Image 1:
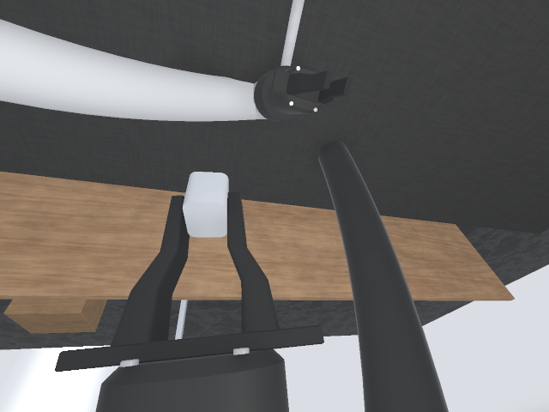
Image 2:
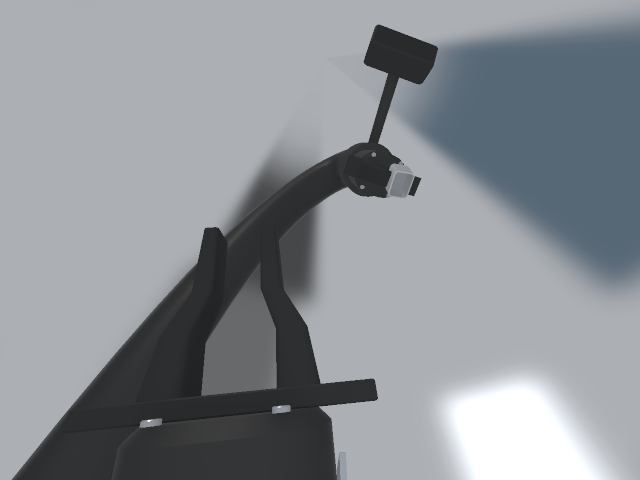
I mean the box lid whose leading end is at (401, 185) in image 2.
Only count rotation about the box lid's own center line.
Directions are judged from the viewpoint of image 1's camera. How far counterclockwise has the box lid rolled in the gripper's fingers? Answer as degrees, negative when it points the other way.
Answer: -8
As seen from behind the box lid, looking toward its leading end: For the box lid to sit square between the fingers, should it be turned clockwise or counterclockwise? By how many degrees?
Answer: 8 degrees counterclockwise
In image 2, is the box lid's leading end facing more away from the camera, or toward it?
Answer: toward
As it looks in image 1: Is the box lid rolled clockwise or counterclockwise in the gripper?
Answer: clockwise
